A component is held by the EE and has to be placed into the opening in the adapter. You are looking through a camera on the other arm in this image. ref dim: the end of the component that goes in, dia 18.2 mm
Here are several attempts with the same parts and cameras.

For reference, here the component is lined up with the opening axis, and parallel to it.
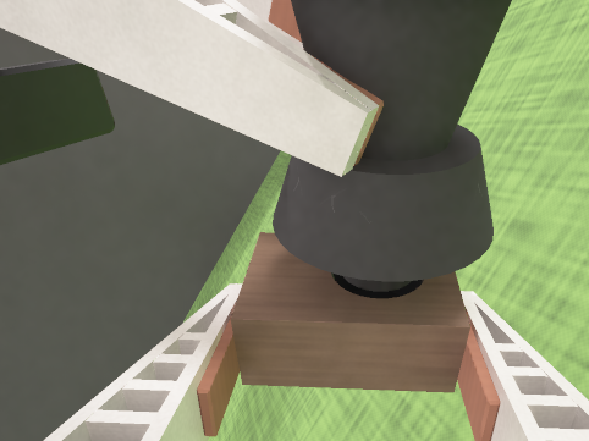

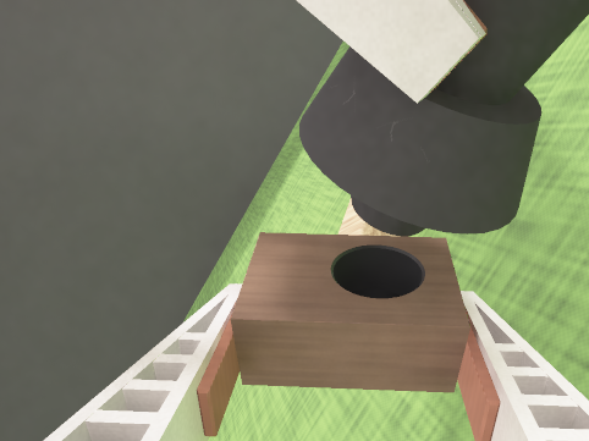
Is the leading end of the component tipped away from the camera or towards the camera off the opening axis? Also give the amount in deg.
6 degrees away
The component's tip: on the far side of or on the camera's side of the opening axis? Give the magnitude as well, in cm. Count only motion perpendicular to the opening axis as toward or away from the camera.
0.4 cm to the far side
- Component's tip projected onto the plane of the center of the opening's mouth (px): (384, 260)
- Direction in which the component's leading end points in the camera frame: [-0.28, 0.65, 0.70]

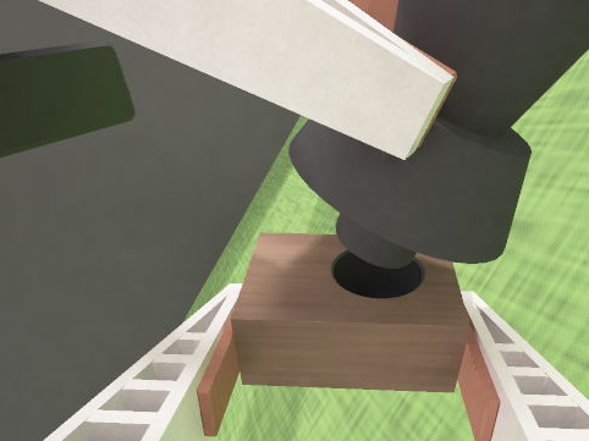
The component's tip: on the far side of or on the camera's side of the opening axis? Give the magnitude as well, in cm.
0.3 cm to the camera's side
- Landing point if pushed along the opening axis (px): (370, 277)
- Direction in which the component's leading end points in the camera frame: [-0.37, 0.72, 0.59]

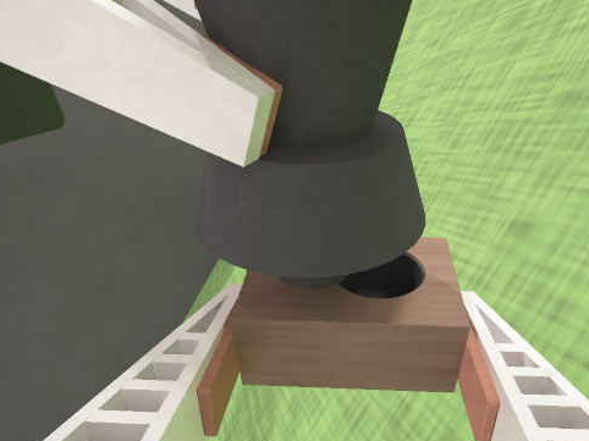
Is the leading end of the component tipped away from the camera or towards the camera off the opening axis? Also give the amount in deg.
0 degrees
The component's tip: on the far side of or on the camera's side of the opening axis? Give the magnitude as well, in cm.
0.3 cm to the camera's side
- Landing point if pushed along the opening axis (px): (313, 276)
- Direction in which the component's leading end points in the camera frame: [-0.01, 0.78, 0.63]

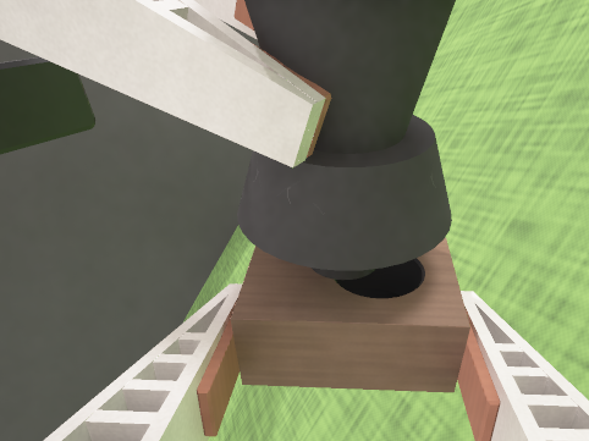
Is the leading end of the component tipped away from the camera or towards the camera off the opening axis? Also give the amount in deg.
2 degrees away
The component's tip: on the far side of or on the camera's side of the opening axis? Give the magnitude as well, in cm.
0.4 cm to the far side
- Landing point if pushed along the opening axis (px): (343, 259)
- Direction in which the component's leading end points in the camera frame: [-0.01, 0.76, 0.65]

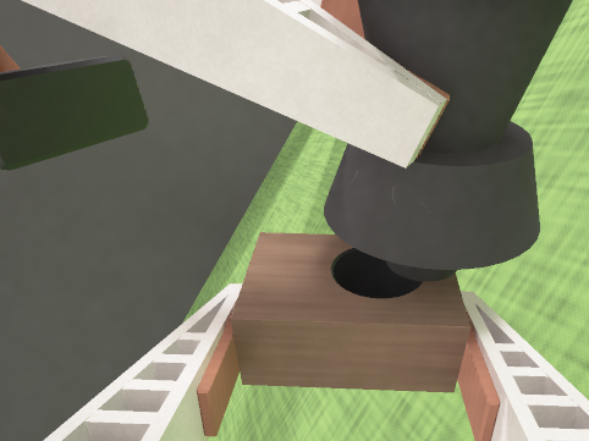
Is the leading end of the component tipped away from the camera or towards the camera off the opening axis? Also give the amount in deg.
0 degrees
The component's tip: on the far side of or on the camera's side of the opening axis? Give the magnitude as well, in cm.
0.5 cm to the far side
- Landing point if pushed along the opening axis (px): (421, 261)
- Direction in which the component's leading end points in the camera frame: [-0.01, 0.78, 0.63]

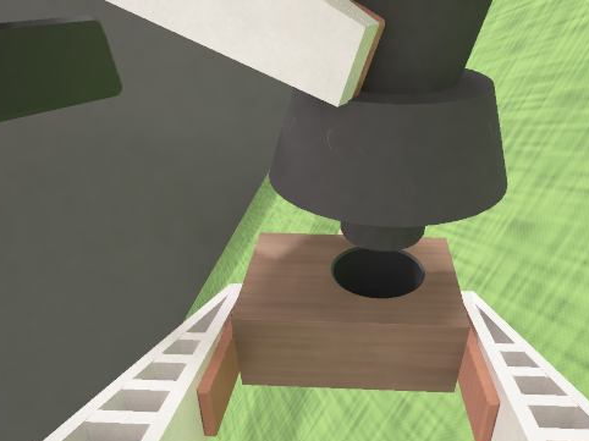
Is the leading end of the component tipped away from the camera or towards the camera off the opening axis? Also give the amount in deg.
1 degree towards
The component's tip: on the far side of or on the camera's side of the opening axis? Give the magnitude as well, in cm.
0.1 cm to the camera's side
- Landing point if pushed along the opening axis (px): (378, 271)
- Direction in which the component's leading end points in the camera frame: [-0.01, 0.79, 0.61]

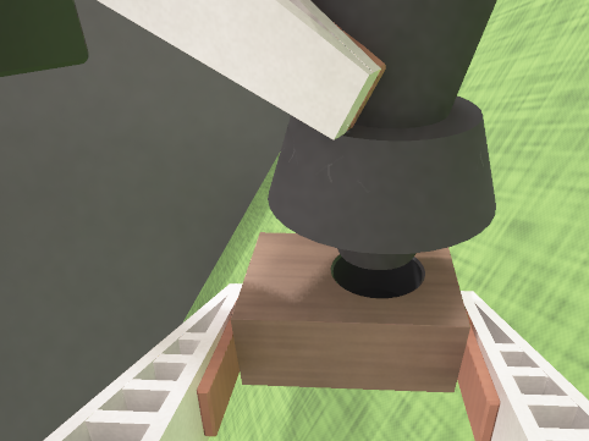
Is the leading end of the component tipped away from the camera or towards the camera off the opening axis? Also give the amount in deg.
0 degrees
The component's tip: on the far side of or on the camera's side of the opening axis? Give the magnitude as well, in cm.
0.0 cm
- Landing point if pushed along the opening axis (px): (375, 268)
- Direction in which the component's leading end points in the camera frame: [-0.01, 0.78, 0.63]
